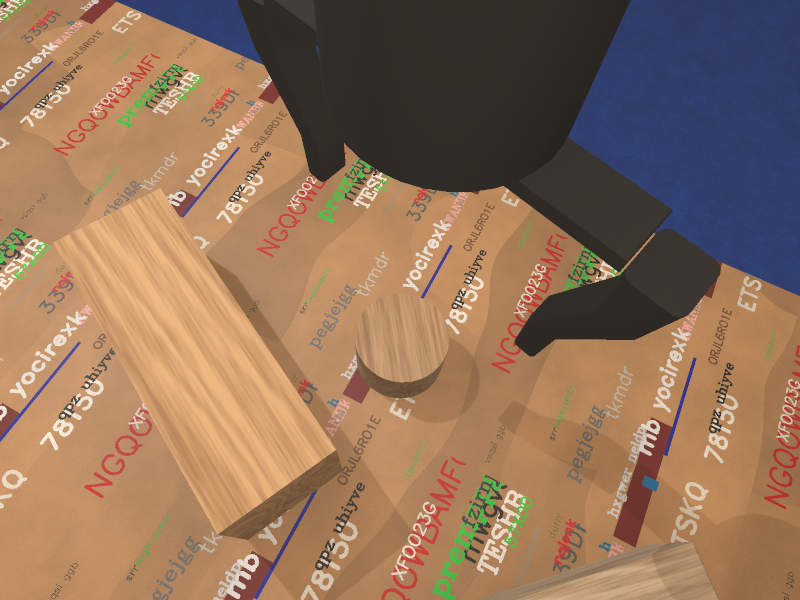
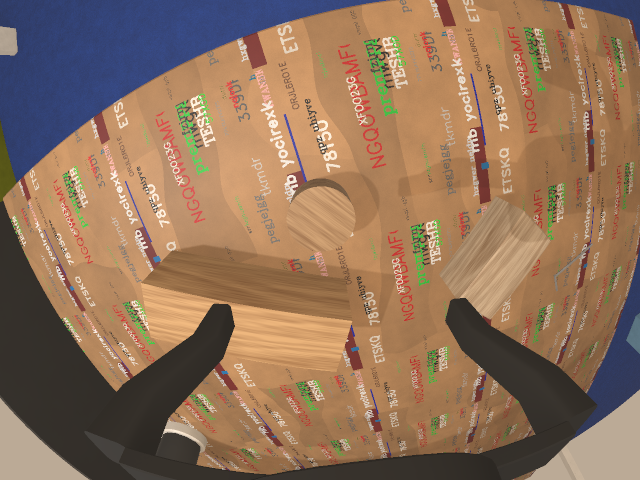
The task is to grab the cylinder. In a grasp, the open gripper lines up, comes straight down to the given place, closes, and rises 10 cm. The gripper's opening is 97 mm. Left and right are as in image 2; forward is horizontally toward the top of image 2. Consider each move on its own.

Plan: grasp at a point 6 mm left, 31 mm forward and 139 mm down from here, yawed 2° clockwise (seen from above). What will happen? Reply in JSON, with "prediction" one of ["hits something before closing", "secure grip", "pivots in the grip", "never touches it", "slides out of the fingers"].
{"prediction": "slides out of the fingers"}

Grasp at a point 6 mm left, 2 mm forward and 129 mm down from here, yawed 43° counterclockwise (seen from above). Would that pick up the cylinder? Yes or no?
Yes

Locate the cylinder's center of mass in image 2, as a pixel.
[320, 213]

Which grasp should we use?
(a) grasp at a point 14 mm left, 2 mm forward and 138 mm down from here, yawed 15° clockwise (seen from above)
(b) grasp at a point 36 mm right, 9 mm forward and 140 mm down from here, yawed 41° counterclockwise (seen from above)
(a)

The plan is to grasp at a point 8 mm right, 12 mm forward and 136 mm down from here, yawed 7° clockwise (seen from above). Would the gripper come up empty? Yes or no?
No

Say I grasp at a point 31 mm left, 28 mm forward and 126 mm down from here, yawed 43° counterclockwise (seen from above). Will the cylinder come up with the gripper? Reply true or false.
false

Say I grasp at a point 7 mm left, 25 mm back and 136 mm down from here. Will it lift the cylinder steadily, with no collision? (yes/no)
no

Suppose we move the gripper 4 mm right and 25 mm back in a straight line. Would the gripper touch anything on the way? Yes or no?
No

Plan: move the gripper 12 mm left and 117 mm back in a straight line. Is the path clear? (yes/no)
yes

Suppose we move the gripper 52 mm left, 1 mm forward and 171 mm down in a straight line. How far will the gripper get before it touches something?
About 124 mm

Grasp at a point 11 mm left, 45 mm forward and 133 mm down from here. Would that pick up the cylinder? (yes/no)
no

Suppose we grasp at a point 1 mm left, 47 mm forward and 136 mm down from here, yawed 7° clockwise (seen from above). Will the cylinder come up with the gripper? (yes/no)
no

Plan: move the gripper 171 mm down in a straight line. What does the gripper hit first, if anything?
The table
